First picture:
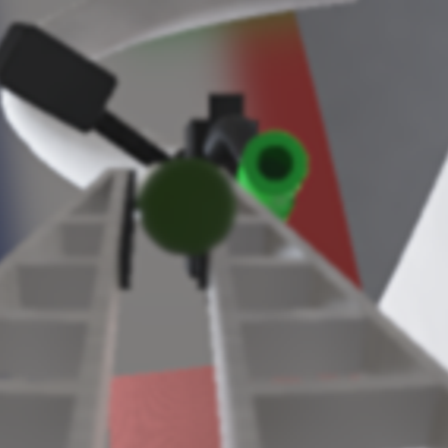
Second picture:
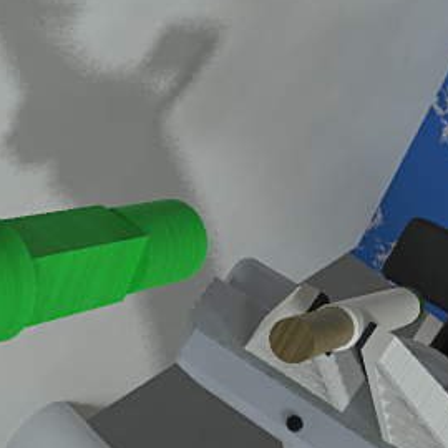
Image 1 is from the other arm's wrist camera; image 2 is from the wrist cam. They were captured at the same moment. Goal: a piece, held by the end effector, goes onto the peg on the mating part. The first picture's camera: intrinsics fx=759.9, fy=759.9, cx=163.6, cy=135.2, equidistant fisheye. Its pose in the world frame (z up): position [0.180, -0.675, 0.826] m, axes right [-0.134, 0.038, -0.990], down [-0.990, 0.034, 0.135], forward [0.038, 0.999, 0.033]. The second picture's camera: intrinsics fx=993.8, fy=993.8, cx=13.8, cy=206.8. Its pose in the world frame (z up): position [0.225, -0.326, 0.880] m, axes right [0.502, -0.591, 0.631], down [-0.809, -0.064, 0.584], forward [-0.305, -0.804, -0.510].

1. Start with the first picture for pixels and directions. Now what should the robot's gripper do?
Swing the piece's rear end 6° left and 11° toward the top of the picture, pivoting on its leading end. Move the piece 2.78 cm left and 0.52 cm toward the bottom of the picture. Then guide it straight on.
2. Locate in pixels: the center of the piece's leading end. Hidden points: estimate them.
x=275, y=163
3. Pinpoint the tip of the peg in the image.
x=157, y=186
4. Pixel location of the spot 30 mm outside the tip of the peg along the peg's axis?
x=153, y=183
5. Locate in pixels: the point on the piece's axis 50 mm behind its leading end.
x=262, y=195
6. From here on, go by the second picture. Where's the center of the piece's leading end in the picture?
x=172, y=239
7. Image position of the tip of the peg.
x=291, y=340
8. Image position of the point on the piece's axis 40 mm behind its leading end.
x=31, y=269
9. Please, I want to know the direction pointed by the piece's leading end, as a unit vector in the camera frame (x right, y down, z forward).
[0.68, -0.10, 0.72]
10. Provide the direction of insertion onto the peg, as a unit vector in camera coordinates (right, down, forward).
[0.54, 0.02, 0.84]
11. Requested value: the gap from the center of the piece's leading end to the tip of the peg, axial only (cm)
0.27 cm
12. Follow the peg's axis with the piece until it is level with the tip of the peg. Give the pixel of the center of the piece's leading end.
x=178, y=239
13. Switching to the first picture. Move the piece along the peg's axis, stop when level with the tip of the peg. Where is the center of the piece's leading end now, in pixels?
x=277, y=162
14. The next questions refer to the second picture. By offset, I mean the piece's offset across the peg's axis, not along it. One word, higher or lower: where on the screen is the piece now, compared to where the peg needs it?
higher
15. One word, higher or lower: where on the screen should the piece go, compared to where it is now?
lower
